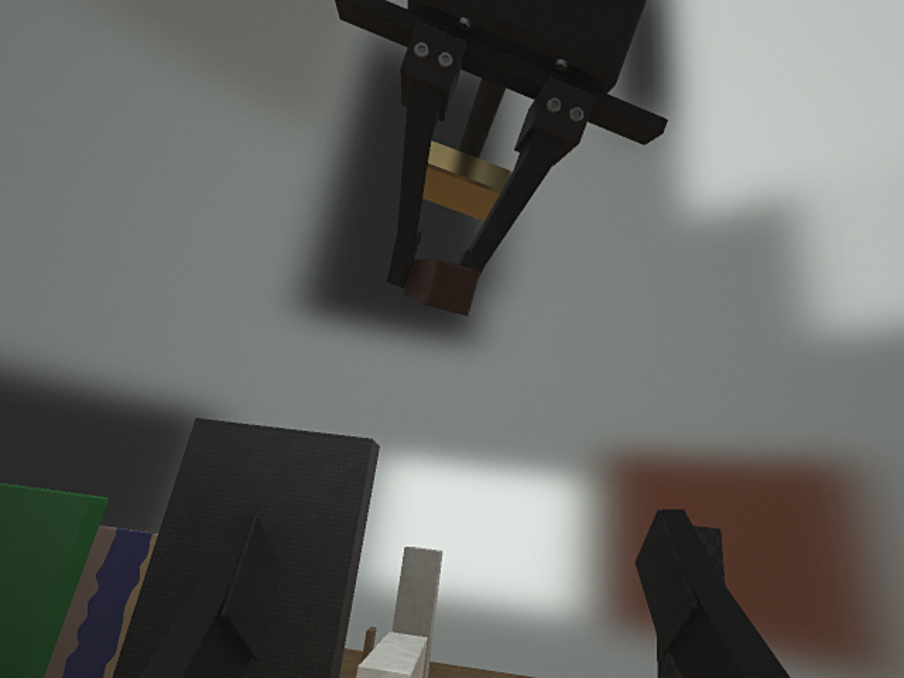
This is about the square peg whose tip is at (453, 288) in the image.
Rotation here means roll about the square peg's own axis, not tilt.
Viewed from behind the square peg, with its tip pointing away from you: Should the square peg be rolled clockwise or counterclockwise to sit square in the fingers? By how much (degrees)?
5° counterclockwise
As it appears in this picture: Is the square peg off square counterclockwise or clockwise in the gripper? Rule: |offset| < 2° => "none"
Counterclockwise
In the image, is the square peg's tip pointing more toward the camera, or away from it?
Toward
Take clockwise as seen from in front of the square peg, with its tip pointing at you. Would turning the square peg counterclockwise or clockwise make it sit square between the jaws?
Clockwise
